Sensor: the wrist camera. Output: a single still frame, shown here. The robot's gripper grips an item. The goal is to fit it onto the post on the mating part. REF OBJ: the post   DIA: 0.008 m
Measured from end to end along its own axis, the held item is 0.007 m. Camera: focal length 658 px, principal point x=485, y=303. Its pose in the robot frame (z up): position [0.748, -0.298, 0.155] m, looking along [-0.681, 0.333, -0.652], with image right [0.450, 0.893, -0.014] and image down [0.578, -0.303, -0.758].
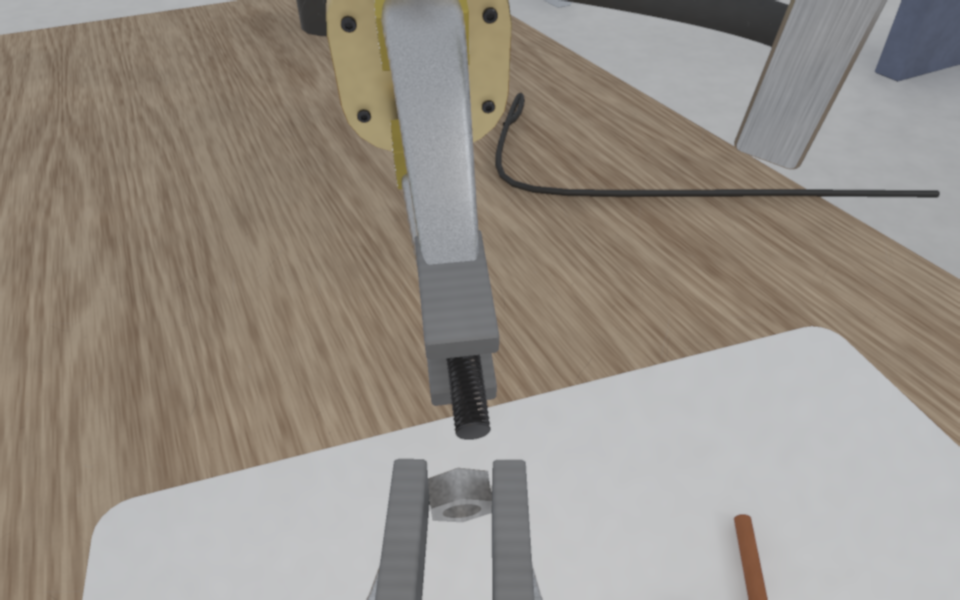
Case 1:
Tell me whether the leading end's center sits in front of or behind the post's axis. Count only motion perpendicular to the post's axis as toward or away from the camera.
behind
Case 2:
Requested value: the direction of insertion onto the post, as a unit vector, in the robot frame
[-0.92, 0.32, 0.23]
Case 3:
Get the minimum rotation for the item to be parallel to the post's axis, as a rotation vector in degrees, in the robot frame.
[0, 0, 0]
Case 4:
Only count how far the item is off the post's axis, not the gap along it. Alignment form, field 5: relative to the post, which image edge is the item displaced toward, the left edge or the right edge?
Left edge
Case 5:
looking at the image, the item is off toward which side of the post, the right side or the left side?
the left side
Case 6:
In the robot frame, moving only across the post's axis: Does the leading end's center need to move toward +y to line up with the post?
yes
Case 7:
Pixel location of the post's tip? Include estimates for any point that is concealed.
x=473, y=432
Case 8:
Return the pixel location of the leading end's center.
x=458, y=480
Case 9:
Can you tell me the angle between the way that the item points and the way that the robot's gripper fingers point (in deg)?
17.9
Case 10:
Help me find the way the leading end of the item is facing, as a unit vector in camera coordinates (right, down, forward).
[-0.13, -0.80, 0.58]
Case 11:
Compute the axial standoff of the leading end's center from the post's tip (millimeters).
6.7
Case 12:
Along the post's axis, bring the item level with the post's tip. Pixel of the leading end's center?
x=455, y=451
